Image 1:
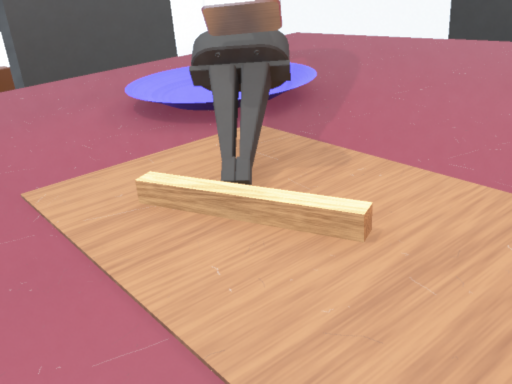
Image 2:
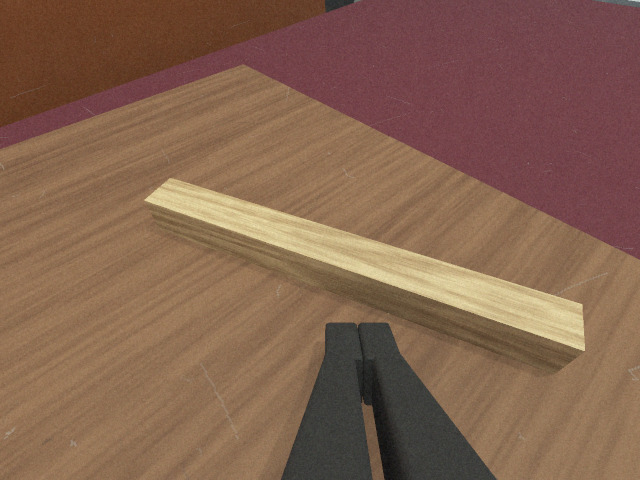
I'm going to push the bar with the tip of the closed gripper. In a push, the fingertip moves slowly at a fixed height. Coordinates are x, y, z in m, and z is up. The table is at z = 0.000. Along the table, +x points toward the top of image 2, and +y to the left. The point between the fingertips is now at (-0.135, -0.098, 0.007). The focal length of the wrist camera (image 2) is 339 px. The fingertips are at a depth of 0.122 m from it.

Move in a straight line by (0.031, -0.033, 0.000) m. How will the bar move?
It slides, and turns counterclockwise by about 15° (seen from above).
